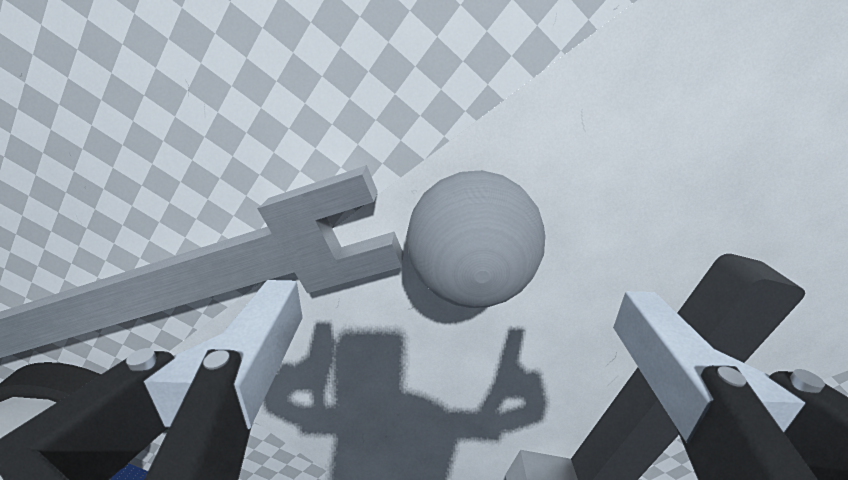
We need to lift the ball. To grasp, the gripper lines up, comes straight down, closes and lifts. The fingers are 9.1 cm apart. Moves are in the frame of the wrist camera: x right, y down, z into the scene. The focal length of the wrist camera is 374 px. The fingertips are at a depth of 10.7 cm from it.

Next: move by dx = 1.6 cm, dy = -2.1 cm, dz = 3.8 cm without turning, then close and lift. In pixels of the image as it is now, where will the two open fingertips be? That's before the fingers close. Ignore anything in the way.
(372, 229) and (609, 236)

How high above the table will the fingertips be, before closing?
3.5 cm

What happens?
It's held firmly, and lifts cleanly.
